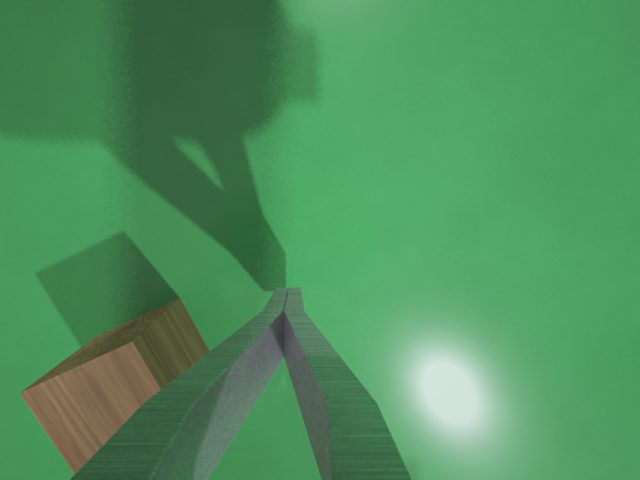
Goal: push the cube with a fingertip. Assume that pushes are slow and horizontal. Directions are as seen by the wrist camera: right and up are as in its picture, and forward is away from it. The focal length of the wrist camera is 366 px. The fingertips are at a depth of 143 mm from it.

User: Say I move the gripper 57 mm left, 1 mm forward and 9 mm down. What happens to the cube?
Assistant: It slides, and turns counterclockwise by about 35° (seen from above).

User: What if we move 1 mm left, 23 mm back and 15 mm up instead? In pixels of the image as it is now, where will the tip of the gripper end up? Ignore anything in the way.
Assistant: [279, 275]

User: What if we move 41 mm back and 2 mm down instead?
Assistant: [276, 343]
